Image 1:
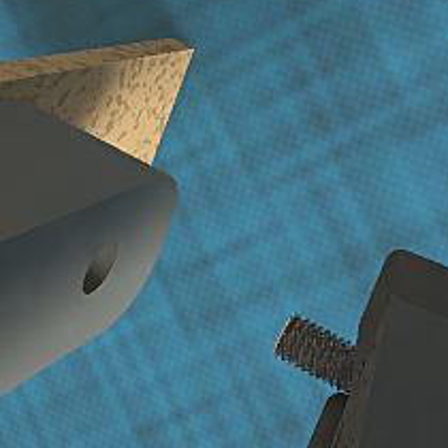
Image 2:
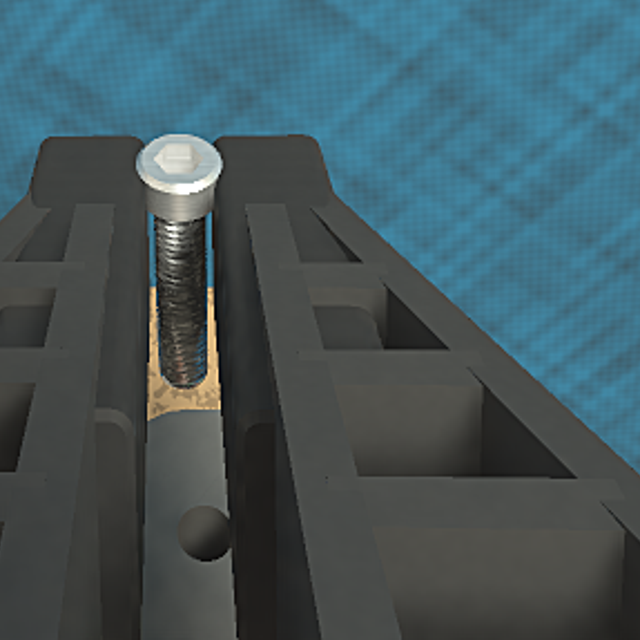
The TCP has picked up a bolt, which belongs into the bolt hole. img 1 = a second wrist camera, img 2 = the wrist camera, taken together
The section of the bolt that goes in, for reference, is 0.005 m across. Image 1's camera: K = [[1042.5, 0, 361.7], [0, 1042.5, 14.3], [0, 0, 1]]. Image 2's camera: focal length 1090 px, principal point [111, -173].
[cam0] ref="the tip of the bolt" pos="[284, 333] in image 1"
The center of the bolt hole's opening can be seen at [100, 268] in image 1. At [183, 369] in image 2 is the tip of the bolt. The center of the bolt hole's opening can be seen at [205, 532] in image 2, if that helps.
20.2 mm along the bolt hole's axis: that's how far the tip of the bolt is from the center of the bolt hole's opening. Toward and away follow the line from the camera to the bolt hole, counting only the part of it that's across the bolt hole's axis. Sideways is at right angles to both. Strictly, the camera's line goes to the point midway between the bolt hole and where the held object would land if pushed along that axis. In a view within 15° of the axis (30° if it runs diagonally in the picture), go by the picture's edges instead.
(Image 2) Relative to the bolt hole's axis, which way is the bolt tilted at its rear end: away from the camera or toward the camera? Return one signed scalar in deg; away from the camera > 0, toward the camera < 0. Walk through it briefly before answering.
If it were straight, the bolt would be seen about 40° from end-on
It's seen about 40° from end-on
Its rear end leans 40 - 40 = 0°
Answer: 0

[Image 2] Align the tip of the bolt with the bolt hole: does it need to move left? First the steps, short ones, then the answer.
Tip at [183, 369], bolt hole at [205, 532]
Gap along the axis ≈ 20.2 mm
Pushed straight in, it lands at [186, 503]
Its miss has a component of 18.7 px left
Scale that way ≈ 9.45 px/mm
Offset = 18.7 / 9.45 = 2.0 mm
Answer: no

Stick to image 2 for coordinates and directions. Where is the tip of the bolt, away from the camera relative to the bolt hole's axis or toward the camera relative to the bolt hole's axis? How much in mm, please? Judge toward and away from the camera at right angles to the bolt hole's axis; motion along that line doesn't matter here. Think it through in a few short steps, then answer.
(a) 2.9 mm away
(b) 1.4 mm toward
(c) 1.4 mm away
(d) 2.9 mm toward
Image 2: tip at [183, 369], bolt hole at [205, 532]
Image 1: tip at [284, 333], bolt hole at [100, 268]
Let g be the gap along the axis, d the offset away from image 2's camera, and s the offset to the right in image 2
s ≈ -2.0 mm
In image 2 it looks 13.6 mm out along the axis: 0.55 g + 0.84 d + 0.01 s = 13.6
In image 1 it looks 19.5 mm out along the axis: 0.93 g + 0.32 d + 0.17 s = 19.5
Solving: g = 20.3 mm, d = 2.9 mm
Answer: a

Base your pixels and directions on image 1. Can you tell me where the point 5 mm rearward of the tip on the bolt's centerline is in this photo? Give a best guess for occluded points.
[327, 356]

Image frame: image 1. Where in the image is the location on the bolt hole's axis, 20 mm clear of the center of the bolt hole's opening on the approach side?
[264, 359]

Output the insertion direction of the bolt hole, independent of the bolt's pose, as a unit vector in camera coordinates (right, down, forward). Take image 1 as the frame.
[-0.88, -0.40, 0.26]

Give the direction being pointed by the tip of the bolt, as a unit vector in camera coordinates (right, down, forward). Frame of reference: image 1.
[-0.88, -0.40, 0.26]

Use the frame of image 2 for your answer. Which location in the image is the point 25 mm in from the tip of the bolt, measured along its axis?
[179, 172]

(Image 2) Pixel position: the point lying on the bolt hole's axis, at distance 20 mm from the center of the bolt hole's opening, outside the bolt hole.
[203, 398]

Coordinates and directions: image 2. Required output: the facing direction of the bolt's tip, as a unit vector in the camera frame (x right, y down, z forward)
[0.04, 0.91, 0.40]

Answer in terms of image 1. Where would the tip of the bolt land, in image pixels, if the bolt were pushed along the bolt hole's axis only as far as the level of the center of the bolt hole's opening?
[121, 244]
